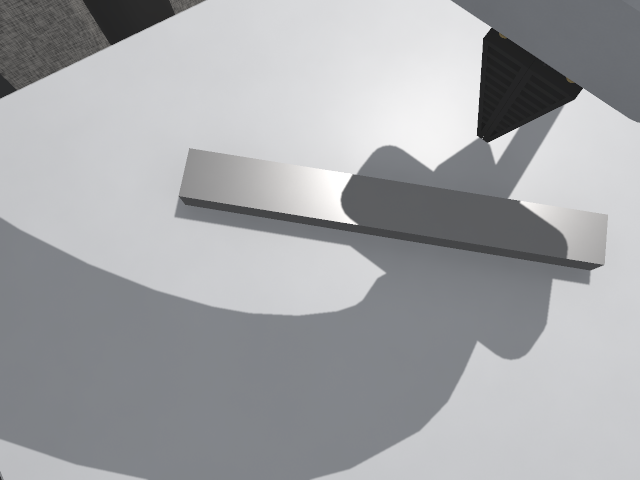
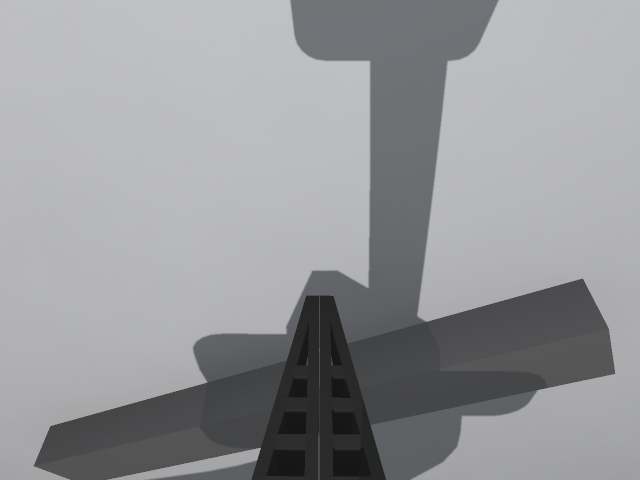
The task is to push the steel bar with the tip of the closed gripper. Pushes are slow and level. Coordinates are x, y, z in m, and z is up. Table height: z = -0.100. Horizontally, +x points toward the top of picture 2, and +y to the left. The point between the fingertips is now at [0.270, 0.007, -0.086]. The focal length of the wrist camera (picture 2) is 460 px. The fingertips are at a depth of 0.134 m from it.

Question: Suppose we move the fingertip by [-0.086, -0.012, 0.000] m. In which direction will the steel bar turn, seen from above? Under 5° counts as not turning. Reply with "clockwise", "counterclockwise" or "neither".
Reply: clockwise

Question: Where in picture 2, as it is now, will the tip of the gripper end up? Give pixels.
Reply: [347, 429]

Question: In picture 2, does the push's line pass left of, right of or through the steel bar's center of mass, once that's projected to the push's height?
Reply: Right of it
